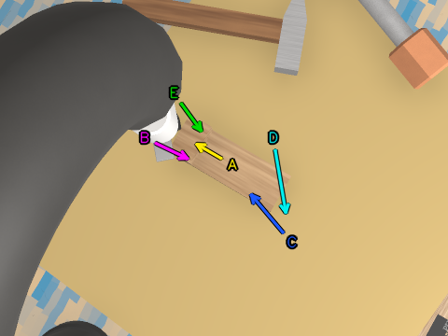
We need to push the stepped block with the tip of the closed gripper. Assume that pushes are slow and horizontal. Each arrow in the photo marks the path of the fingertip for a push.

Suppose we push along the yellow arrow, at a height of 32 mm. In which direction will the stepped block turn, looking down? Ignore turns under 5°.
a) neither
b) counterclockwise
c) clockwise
a
